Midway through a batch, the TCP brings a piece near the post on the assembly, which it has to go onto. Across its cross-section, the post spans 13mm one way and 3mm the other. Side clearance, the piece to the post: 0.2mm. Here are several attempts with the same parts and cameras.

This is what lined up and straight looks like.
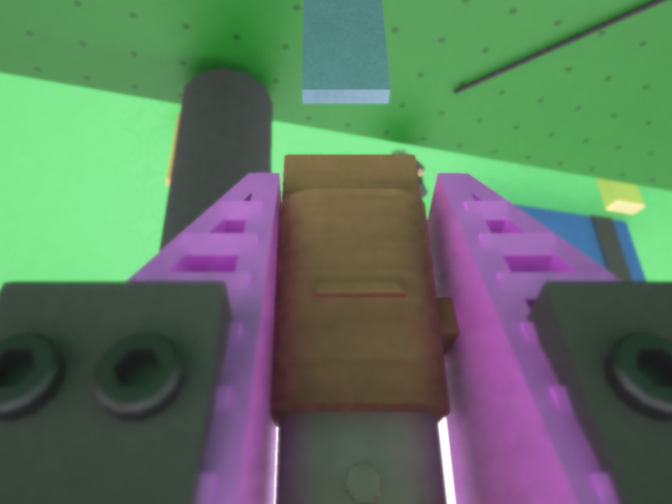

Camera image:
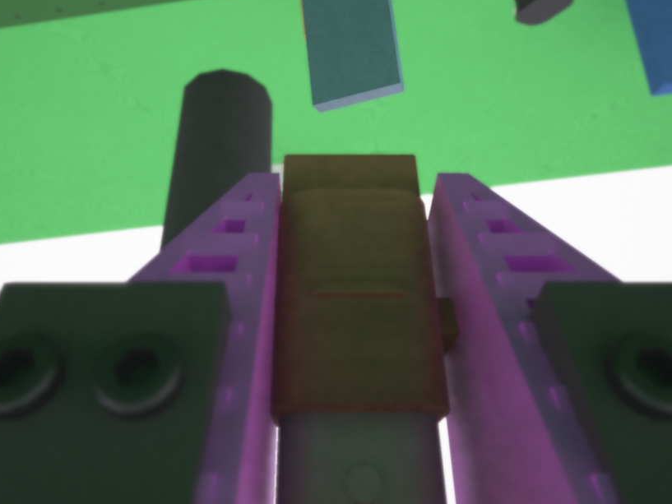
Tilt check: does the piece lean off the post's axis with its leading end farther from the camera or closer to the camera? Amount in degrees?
18 degrees farther
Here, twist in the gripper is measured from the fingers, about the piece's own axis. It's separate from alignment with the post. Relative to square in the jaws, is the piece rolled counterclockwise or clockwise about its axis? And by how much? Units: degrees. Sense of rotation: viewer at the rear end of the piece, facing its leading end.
0 degrees
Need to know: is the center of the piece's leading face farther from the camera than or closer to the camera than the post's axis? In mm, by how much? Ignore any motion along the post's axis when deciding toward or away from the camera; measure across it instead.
1 mm closer
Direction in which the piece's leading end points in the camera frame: [0.00, -0.85, 0.52]
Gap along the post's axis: 11 mm

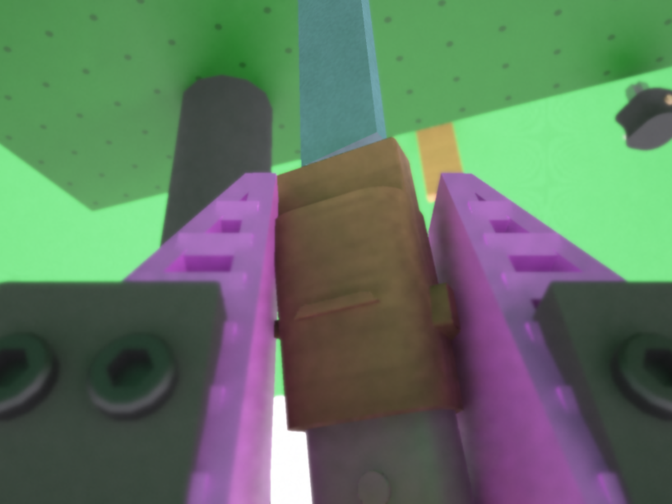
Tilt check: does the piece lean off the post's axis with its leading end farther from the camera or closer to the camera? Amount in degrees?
6 degrees closer
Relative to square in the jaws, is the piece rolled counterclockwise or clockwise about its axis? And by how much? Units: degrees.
25 degrees counterclockwise
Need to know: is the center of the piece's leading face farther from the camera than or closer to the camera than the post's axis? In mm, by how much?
3 mm closer
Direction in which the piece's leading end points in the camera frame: [-0.10, -0.89, 0.45]
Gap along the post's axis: 4 mm

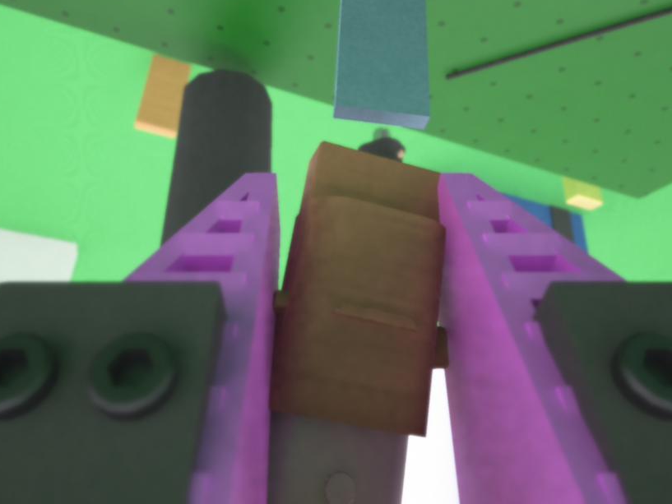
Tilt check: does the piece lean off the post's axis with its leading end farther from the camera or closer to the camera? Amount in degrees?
6 degrees closer
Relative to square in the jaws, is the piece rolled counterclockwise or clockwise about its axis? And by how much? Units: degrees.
14 degrees clockwise
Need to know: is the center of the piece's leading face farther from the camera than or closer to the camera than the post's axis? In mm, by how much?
2 mm farther
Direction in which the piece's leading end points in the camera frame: [0.17, -0.92, 0.34]
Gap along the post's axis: 7 mm

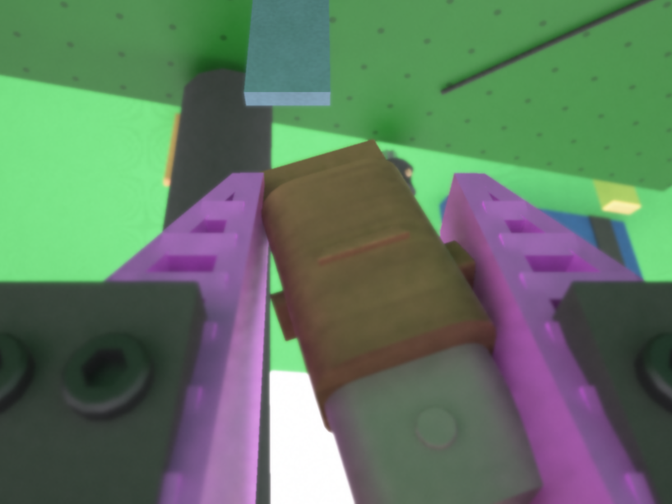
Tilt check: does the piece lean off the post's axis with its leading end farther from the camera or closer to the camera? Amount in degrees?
16 degrees farther
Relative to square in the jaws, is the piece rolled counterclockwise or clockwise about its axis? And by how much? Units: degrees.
8 degrees counterclockwise
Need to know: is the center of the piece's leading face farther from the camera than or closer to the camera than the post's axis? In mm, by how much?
0 mm
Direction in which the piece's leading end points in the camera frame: [-0.27, -0.66, 0.70]
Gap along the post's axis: 14 mm

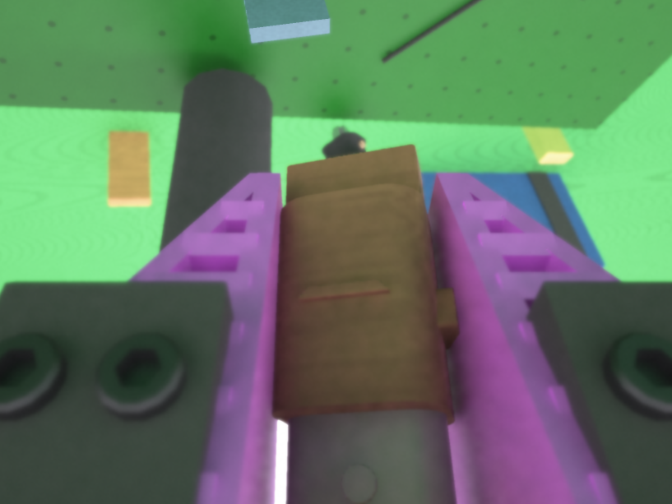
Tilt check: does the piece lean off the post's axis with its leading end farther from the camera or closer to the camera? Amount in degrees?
2 degrees farther
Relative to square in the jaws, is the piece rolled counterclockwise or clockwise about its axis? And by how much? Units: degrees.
16 degrees counterclockwise
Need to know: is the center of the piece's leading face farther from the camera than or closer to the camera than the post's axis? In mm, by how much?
1 mm farther
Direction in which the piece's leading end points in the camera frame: [0.00, -0.85, 0.52]
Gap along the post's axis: 28 mm
